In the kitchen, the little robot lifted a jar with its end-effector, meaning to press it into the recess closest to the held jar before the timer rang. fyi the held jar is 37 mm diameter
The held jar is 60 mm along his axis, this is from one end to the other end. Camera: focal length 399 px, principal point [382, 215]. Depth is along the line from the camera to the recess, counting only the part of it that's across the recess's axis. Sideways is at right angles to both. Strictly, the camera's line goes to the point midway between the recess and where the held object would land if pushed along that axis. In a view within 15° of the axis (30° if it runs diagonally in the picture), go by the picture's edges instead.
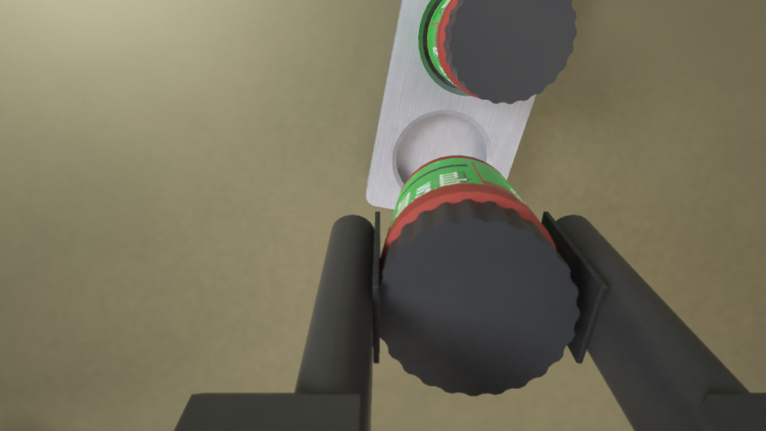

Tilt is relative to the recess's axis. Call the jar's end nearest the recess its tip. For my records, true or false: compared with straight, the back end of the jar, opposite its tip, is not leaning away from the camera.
True

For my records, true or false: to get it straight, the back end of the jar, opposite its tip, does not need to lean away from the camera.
False

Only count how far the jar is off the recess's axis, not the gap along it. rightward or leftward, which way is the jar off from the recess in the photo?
leftward

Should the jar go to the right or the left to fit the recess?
It should go to the right.

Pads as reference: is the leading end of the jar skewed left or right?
Right

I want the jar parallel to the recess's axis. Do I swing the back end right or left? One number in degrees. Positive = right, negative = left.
3

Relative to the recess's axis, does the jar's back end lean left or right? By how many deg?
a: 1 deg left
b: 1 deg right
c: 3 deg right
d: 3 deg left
d
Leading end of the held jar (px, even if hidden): [454, 212]
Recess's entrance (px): [442, 160]
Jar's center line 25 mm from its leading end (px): [459, 240]
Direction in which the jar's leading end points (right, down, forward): [0.11, -0.30, 0.95]
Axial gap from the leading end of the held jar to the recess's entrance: 55 mm
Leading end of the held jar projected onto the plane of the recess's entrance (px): [434, 161]
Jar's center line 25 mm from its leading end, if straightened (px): [469, 251]
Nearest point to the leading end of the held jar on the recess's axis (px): [465, 211]
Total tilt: 9 deg
